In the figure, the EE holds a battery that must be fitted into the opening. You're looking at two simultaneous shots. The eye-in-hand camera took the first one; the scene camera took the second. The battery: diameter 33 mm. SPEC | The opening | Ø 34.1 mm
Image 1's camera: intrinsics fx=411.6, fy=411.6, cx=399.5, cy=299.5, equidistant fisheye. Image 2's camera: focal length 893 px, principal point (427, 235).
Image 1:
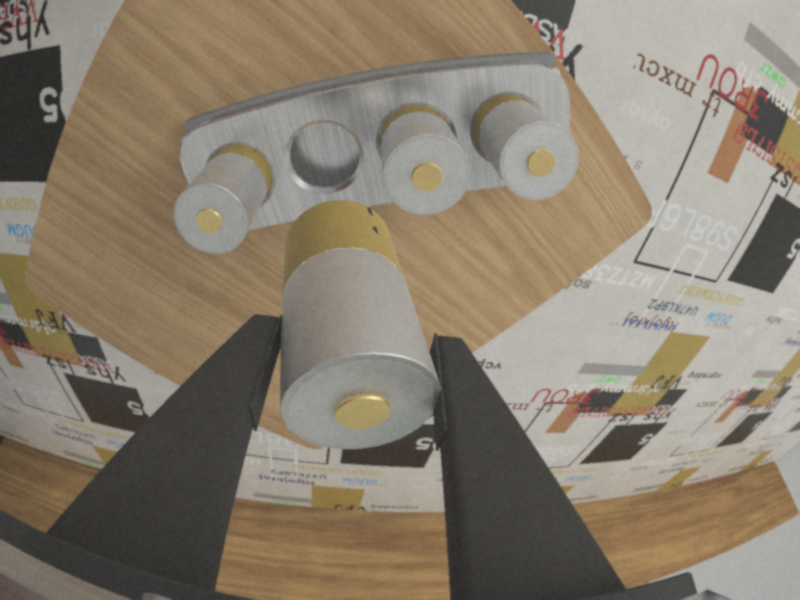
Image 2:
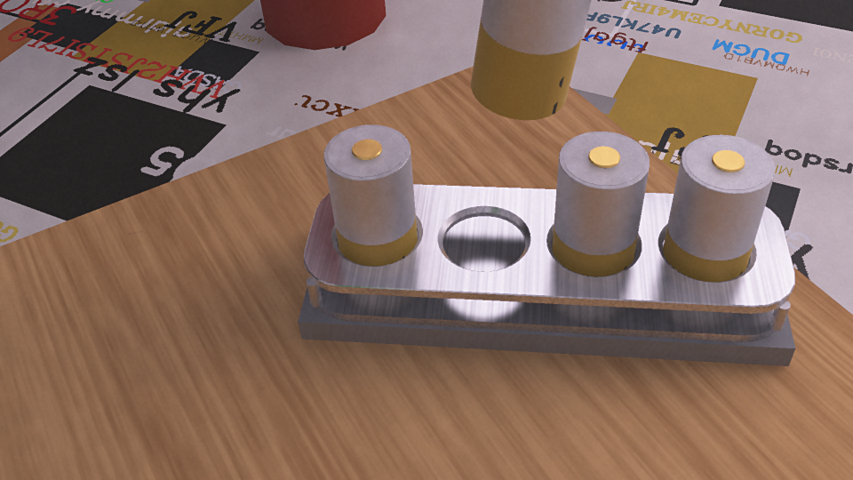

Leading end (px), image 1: (338, 246)
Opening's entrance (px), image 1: (323, 158)
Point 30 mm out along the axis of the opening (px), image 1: (315, 182)
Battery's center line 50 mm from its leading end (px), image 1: (355, 369)
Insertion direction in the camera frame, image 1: [-0.05, -0.64, 0.77]
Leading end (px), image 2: (518, 89)
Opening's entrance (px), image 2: (484, 237)
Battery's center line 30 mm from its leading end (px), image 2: (533, 14)
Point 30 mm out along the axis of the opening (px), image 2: (483, 182)
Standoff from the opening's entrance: 76.8 mm
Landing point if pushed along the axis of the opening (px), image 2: (513, 246)
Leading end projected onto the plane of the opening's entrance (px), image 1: (350, 161)
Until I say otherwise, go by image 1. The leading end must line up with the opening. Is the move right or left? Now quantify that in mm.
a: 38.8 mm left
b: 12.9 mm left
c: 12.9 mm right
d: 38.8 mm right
b
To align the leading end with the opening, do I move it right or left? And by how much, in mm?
Left, 12.9 mm
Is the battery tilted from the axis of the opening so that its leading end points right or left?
Left
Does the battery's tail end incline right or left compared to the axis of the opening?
Right
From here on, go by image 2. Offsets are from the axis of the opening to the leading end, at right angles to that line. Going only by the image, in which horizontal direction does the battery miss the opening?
Rightward
